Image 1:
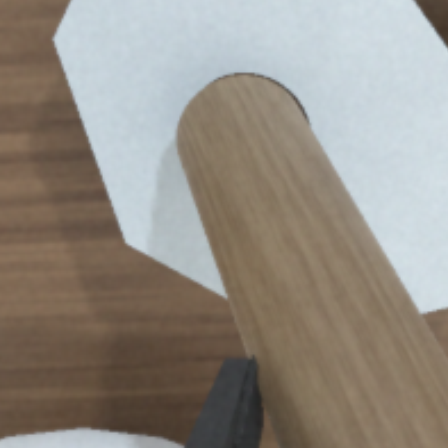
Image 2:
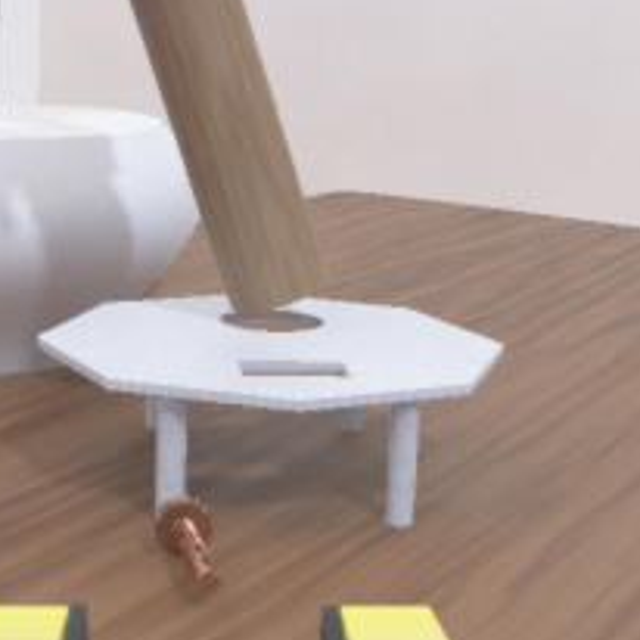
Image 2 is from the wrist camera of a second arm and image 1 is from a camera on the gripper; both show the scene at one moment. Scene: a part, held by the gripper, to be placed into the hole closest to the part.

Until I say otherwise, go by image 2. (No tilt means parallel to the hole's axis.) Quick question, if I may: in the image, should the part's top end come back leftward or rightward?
It should come back 19° rightward.

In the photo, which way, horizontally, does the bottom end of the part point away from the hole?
Right

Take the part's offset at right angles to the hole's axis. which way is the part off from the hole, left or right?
right

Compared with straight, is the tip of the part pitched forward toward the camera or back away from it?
The tip is pitched back away from the camera.

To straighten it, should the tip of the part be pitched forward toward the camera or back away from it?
The tip should be pitched forward toward the camera.

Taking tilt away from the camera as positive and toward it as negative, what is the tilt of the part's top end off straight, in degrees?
-9°
